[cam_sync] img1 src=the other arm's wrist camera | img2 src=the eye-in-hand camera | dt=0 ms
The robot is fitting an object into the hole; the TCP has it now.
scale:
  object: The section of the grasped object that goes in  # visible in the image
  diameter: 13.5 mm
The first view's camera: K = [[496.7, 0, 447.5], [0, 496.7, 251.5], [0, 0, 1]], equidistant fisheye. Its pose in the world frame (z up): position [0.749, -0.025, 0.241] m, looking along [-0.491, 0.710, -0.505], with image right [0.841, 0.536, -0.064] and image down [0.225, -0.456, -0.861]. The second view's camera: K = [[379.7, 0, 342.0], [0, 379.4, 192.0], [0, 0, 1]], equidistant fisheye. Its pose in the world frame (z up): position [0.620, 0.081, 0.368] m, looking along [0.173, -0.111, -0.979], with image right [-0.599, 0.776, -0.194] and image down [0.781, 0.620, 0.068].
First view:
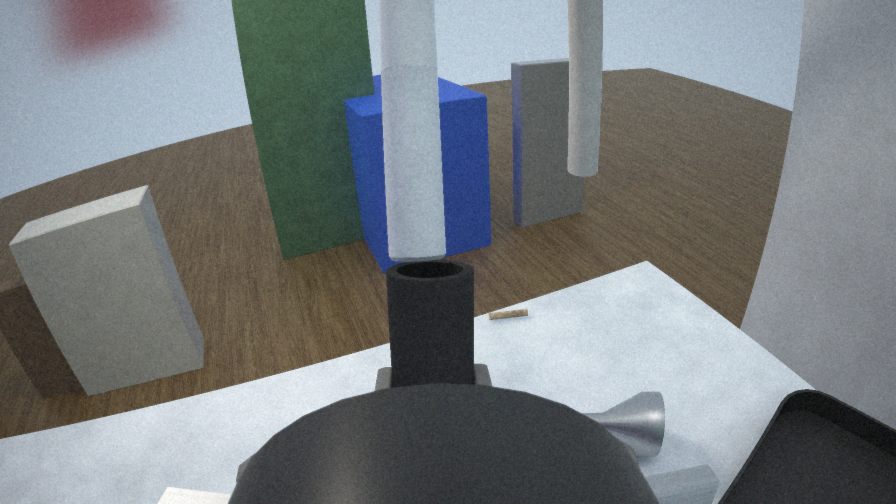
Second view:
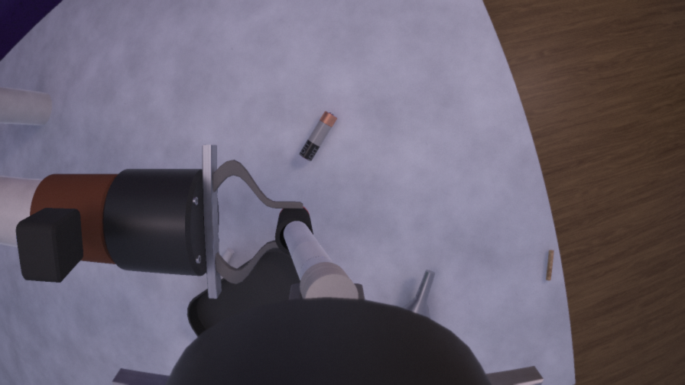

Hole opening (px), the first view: (429, 269)
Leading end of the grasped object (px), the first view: (417, 258)
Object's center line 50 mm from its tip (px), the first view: (408, 51)
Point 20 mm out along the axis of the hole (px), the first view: (427, 184)
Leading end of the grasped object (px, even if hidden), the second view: (296, 233)
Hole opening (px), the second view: (294, 237)
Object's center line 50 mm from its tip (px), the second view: (311, 260)
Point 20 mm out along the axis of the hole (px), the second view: (294, 247)
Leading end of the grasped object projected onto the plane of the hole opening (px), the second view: (296, 232)
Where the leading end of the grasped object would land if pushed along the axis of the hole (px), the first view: (418, 268)

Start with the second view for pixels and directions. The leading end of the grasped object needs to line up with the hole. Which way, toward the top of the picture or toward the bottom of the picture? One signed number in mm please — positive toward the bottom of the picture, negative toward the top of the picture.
2.8

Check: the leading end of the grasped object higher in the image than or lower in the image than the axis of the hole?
Higher

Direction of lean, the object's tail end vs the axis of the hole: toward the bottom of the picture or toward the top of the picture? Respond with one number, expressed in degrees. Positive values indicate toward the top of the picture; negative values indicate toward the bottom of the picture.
1

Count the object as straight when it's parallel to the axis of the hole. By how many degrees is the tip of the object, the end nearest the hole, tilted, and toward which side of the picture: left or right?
6° to the left

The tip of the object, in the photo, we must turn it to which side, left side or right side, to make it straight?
right
